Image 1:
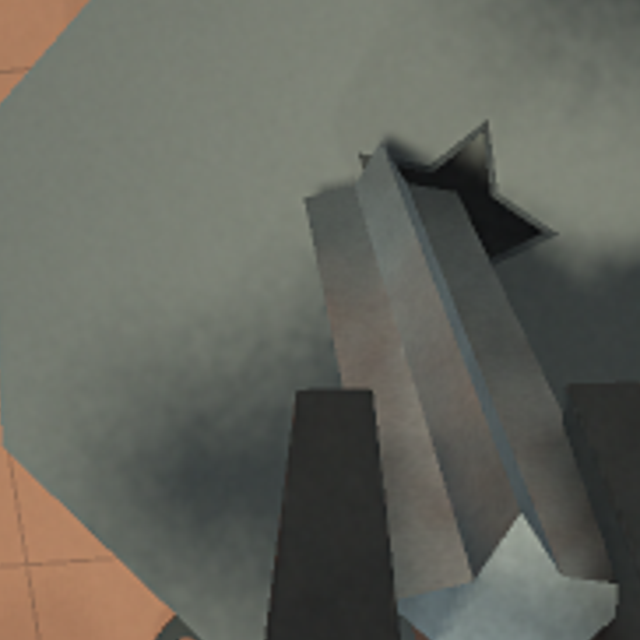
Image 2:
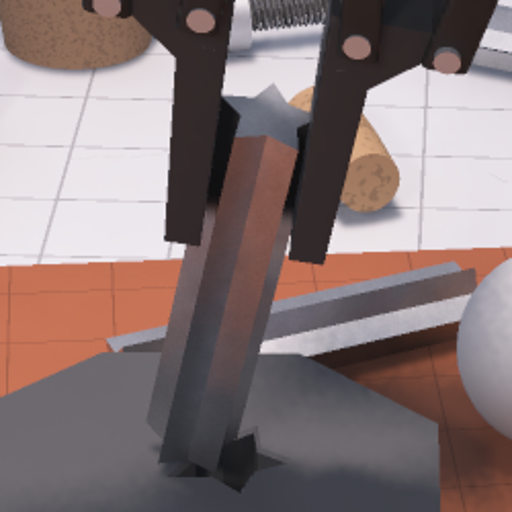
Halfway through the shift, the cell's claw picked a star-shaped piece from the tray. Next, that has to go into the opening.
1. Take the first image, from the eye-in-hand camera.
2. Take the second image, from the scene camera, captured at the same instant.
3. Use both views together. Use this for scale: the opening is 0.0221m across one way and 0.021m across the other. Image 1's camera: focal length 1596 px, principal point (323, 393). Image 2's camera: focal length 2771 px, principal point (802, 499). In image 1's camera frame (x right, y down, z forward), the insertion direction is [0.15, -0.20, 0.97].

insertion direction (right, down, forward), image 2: [-0.07, 0.84, 0.54]
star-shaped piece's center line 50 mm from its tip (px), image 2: (235, 256)
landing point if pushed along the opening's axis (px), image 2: (190, 454)
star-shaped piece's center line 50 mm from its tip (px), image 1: (443, 410)

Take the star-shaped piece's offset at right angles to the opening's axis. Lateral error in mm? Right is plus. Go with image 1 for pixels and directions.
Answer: -7 mm

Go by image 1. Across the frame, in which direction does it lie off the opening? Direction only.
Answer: left
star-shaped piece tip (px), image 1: (380, 218)
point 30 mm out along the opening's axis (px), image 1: (421, 255)
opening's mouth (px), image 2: (228, 458)
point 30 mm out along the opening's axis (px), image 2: (222, 323)
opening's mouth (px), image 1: (444, 226)

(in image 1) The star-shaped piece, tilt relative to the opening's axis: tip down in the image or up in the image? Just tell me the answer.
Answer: up

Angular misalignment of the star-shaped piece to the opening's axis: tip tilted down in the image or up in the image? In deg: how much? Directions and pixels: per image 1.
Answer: up, 14°

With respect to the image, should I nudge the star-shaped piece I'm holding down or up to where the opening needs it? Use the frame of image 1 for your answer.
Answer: down

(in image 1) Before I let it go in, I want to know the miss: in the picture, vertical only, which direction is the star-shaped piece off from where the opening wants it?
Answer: Up

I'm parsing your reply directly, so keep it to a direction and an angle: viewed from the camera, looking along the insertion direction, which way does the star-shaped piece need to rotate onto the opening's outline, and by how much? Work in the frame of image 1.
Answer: clockwise 21°

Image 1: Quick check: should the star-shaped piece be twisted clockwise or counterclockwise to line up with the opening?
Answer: clockwise
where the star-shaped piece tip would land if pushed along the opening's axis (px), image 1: (383, 216)

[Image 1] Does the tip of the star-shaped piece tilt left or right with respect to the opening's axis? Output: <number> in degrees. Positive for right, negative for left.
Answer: -13

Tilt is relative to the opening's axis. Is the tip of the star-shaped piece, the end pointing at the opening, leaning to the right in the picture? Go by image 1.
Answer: No
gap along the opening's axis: 3 mm
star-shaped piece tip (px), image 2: (190, 440)

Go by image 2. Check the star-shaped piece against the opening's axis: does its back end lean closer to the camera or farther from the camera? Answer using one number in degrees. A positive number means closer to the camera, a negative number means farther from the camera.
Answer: 16

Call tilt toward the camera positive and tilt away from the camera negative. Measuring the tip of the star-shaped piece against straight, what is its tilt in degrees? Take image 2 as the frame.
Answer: -16°
